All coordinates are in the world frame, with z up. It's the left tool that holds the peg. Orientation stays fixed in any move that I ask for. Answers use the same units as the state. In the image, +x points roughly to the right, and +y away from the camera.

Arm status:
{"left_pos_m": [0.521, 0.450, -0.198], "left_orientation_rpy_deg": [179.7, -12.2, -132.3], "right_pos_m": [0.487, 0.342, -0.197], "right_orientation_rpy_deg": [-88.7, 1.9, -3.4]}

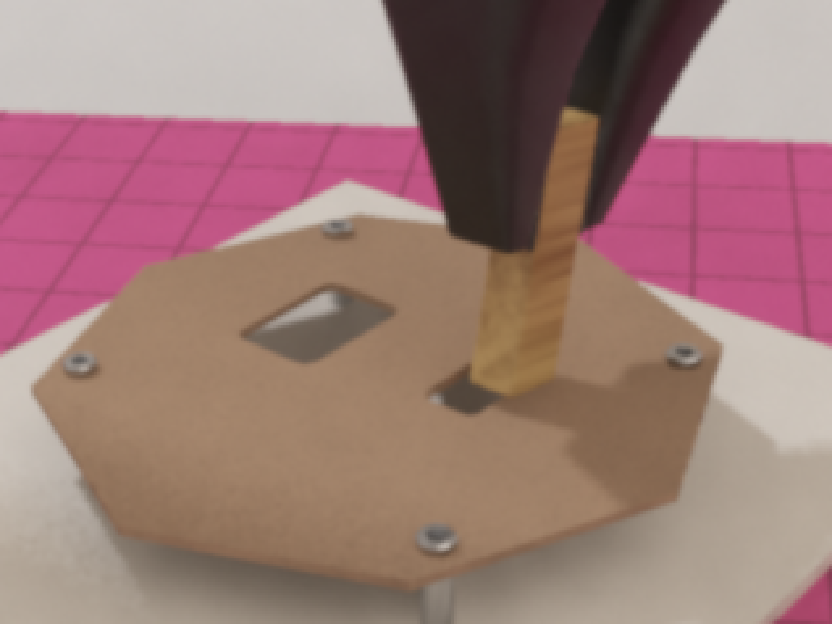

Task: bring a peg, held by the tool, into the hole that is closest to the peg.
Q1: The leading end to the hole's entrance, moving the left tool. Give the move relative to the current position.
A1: [-0.006, 0.001, -0.001]

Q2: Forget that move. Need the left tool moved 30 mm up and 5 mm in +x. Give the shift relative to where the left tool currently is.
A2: [0.005, 0.000, 0.030]
